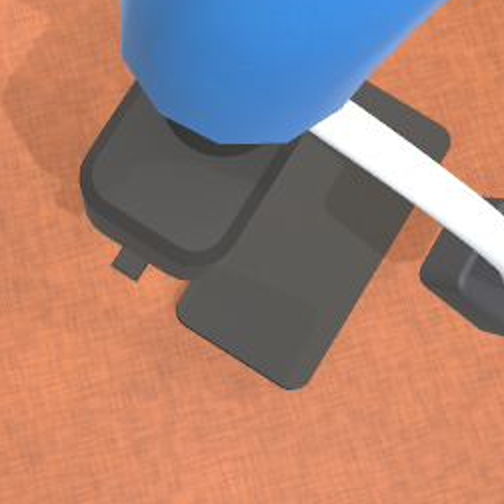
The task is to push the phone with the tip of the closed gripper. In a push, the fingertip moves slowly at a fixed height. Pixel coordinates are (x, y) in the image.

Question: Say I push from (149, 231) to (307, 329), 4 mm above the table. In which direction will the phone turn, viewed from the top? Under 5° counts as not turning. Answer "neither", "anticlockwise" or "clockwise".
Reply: anticlockwise
